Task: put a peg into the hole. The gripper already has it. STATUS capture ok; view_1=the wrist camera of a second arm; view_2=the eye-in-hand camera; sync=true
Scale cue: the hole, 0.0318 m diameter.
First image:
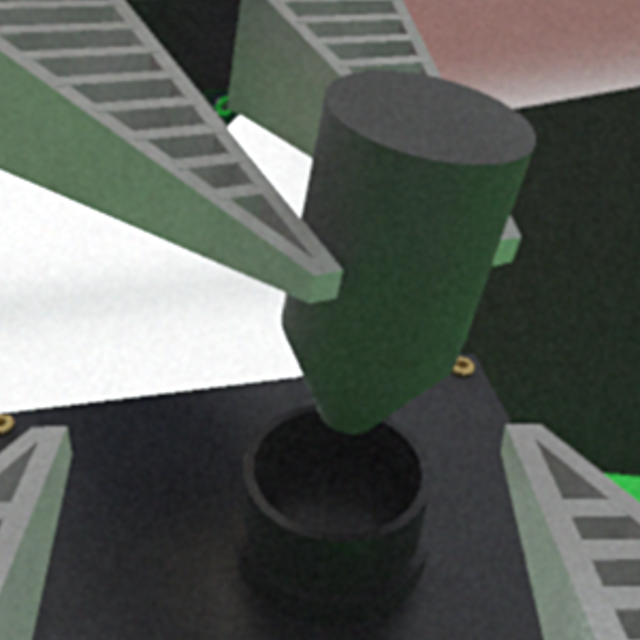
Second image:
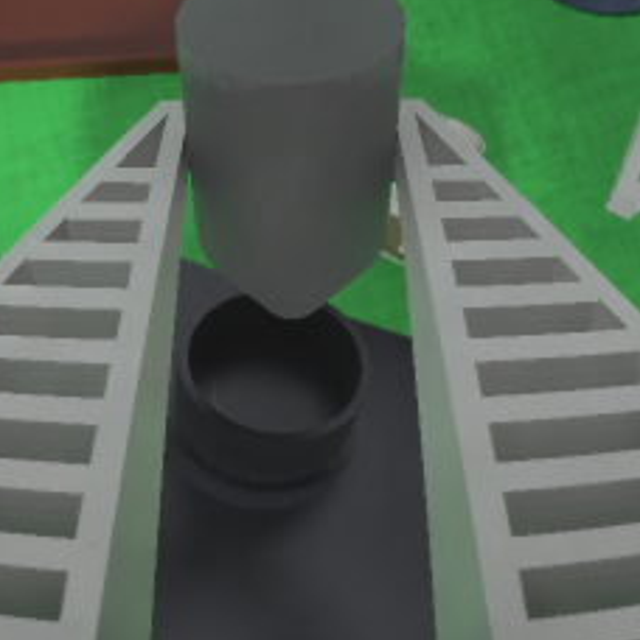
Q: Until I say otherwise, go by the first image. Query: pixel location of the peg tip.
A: [347, 415]
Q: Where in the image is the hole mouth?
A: [337, 467]
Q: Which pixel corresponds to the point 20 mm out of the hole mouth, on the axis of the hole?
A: [345, 389]
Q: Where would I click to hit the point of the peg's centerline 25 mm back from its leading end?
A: [380, 295]
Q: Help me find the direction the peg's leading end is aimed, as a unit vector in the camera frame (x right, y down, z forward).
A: [-0.16, 0.75, 0.65]
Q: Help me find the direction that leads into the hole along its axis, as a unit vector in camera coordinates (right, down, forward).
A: [-0.03, 0.71, 0.70]
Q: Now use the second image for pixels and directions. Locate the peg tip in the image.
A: [292, 296]
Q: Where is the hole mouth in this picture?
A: [275, 358]
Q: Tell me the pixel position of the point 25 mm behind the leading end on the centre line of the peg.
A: [291, 188]
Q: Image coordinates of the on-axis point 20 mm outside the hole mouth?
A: [292, 289]
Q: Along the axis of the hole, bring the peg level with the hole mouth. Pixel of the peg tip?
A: [279, 350]
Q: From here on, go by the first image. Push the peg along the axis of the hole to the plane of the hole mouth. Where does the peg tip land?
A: [340, 475]
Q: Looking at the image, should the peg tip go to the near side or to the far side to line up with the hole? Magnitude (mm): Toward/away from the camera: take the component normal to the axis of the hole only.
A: 2.0 mm to the far side
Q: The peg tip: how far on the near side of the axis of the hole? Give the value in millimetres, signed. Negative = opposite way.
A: 2.0
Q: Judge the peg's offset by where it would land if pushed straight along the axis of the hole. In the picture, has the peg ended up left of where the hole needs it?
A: No
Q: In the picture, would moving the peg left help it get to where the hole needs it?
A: Yes
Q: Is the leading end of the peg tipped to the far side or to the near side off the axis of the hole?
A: Near side
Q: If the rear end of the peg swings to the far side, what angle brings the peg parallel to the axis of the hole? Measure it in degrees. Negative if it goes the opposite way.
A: -5
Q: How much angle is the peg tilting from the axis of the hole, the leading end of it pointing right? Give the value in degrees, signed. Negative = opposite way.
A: -7
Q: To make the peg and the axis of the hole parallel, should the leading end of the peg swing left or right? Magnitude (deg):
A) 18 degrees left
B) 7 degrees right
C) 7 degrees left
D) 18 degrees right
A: B
